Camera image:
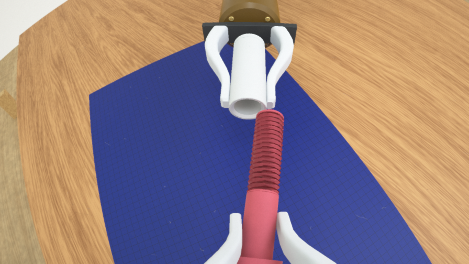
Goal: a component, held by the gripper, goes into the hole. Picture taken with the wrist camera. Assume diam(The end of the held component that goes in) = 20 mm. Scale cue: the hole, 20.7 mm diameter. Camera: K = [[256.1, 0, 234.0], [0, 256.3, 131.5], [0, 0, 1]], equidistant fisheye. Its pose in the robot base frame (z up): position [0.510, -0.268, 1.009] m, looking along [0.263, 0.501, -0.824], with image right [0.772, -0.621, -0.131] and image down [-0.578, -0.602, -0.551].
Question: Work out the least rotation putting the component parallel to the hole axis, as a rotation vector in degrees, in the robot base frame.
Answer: [0, 0, 5]
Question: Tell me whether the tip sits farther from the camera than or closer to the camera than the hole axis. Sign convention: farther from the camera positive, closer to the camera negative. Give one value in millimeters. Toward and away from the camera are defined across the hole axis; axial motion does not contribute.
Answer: -6
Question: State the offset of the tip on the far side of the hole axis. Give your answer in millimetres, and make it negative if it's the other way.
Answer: -6
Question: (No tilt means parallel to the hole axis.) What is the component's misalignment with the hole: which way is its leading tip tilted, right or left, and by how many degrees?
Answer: Right, 5 degrees
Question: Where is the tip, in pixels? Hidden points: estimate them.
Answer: [270, 116]
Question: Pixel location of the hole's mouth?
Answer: [247, 109]
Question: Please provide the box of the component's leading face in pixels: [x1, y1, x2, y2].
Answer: [257, 109, 282, 123]
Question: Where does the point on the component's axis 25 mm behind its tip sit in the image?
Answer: [267, 148]
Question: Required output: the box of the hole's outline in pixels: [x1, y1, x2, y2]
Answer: [233, 101, 261, 117]
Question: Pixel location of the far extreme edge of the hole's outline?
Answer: [248, 117]
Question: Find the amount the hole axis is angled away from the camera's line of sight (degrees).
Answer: 55
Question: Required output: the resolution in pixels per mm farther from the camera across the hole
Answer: 0.8
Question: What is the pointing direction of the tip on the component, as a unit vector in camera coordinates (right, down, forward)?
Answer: [0.14, -0.86, 0.49]
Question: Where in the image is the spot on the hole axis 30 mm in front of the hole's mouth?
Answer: [246, 145]
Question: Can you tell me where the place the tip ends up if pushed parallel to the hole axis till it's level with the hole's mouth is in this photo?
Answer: [269, 104]
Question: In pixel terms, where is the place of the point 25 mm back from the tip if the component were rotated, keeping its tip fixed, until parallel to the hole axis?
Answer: [270, 149]
